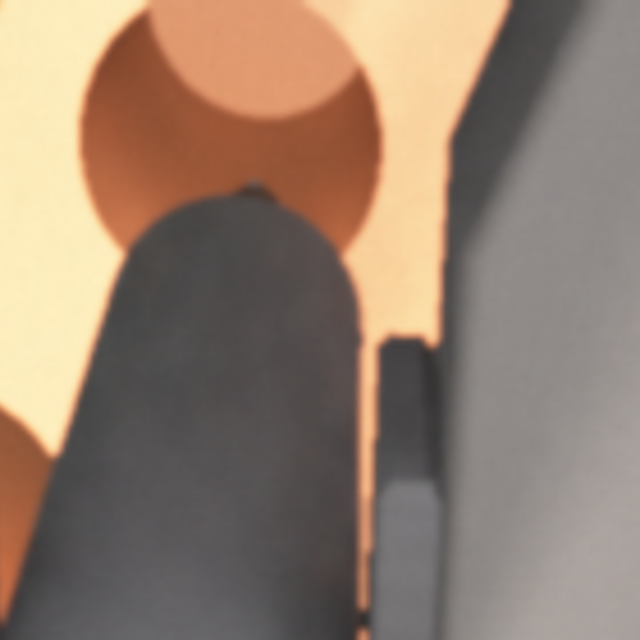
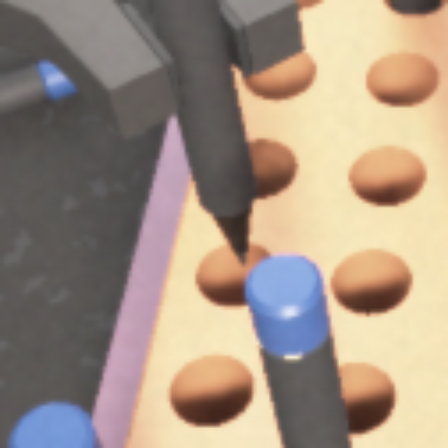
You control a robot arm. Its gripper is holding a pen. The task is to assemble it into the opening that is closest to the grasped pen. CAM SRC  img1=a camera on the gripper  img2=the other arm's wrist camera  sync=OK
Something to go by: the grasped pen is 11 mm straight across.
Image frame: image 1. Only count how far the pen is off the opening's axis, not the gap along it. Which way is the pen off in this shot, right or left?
It's off to the right.
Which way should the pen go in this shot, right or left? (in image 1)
It should go left.
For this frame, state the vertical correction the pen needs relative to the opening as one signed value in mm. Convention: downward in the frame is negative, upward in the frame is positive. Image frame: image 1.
+1.2 mm
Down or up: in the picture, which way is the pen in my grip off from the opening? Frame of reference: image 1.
down
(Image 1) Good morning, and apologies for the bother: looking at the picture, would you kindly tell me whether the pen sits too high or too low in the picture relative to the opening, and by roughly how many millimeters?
Too low, by 1.2 mm
